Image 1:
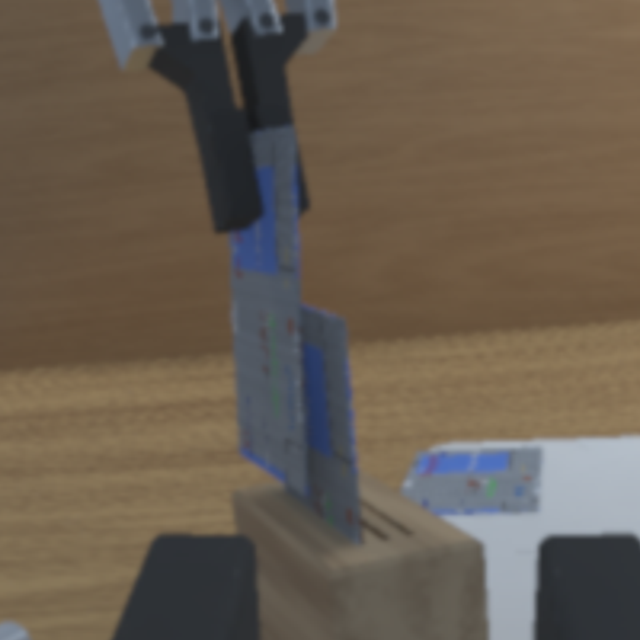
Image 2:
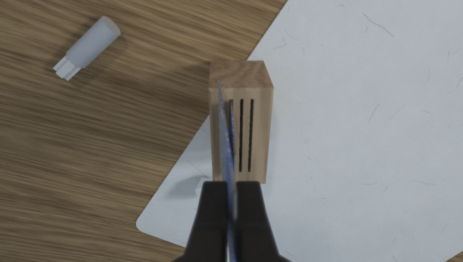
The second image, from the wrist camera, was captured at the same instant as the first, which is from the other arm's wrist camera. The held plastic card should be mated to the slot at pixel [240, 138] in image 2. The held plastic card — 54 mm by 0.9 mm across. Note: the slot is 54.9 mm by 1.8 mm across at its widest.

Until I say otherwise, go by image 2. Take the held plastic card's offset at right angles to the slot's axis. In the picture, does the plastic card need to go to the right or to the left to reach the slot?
It needs to go to the right.

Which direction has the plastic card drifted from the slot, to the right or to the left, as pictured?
It has drifted to the left.

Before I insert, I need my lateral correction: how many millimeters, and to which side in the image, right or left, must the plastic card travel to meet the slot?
12 mm, right

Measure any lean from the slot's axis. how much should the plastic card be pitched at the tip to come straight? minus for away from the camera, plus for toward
+2°

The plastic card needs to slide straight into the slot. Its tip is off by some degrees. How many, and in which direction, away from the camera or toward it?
2 degrees, away from the camera.

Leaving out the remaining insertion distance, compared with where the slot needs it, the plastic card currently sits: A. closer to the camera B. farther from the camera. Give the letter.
A

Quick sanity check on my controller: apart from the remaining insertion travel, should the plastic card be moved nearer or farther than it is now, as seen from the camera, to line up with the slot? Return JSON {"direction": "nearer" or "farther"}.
{"direction": "farther"}

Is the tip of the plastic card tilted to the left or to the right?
The tip is tilted to the left.

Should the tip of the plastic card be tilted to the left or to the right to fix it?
The tip should be tilted to the right.

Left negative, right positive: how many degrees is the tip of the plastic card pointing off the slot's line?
-3°
